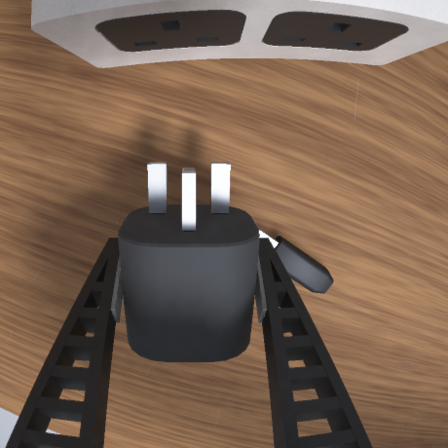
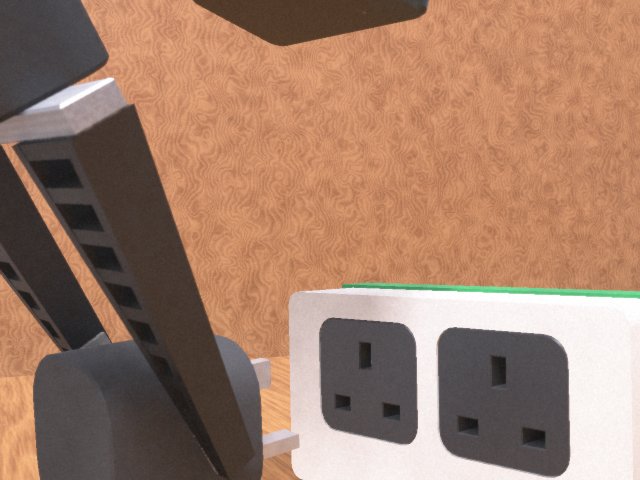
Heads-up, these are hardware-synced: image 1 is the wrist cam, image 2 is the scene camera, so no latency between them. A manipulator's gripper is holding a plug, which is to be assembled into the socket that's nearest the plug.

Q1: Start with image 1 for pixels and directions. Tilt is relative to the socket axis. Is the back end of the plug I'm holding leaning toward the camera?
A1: No.
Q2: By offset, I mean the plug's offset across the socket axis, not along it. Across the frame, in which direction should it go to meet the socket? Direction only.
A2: left
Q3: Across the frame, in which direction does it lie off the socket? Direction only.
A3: right
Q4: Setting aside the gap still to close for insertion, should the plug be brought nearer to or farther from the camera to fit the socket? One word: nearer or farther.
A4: farther
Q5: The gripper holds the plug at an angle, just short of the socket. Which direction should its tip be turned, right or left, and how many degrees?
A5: Left, 2.6 degrees
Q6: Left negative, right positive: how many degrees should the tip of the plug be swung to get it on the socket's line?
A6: -2.6°
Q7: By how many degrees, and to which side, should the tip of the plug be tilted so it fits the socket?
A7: 2.6° to the left
